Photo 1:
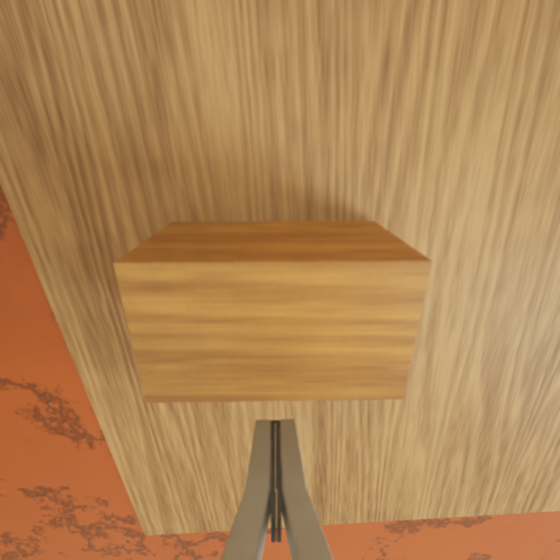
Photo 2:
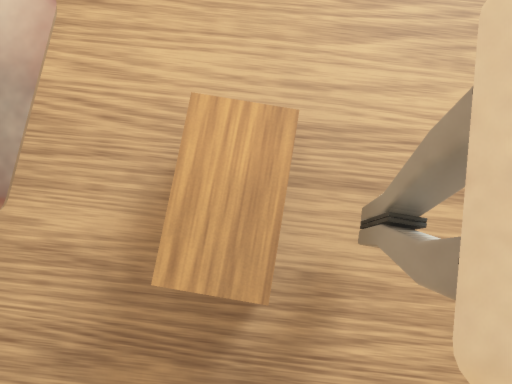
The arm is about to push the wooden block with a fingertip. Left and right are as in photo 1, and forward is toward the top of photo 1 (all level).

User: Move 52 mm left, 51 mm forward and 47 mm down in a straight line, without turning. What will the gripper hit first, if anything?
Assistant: The table
